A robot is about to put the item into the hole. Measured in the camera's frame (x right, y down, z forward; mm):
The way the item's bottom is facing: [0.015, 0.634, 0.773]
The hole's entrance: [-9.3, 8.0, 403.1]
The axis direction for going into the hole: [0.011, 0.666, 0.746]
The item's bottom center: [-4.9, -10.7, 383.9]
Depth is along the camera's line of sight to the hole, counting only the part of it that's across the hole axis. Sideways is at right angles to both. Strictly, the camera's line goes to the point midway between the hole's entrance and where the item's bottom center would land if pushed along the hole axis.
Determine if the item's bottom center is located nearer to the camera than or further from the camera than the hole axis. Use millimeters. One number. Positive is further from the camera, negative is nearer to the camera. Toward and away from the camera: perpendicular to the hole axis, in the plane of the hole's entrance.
1.0
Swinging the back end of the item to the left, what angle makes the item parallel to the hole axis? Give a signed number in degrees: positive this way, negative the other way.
-0.3
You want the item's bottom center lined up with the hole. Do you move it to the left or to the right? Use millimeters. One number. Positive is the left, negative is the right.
4.8
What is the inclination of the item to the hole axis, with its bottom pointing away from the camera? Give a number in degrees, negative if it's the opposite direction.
2.3
